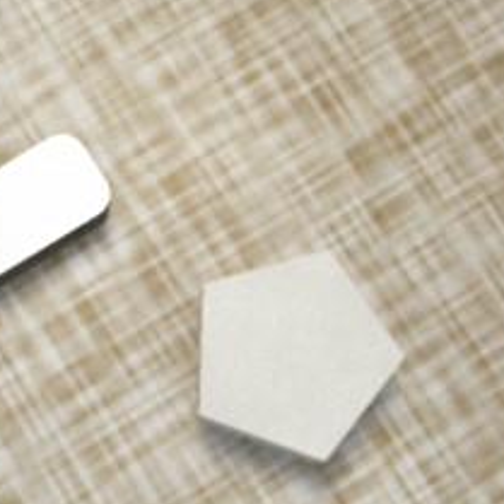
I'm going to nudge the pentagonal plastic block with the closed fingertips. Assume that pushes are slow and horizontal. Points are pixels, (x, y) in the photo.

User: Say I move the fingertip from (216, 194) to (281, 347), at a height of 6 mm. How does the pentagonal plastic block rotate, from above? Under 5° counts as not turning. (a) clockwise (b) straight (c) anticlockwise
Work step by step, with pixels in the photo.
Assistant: In the photo, it goes mostly down.
The center of mass is at (287, 357).
The push's line passes through the center of mass.
Pushing down, through the center of mass, slides it with almost no turn.
Answer: b
